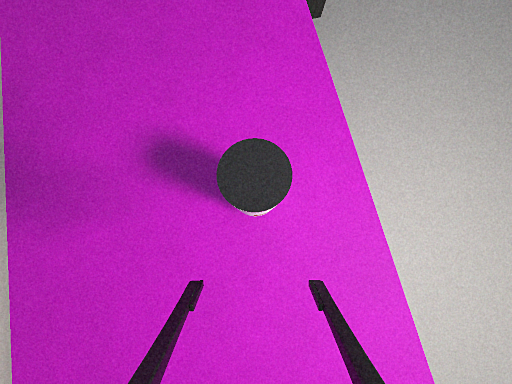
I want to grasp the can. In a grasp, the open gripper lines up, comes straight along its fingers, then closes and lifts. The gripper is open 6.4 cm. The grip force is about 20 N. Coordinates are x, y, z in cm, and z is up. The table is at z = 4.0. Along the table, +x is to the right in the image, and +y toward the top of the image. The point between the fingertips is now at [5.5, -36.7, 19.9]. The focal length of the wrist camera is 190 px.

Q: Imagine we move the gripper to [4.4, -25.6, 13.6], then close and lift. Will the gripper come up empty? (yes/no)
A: yes

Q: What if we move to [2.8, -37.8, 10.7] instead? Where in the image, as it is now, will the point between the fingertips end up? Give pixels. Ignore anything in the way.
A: [231, 267]

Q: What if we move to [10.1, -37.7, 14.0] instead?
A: [307, 273]

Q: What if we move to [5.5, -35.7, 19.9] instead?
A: [256, 266]
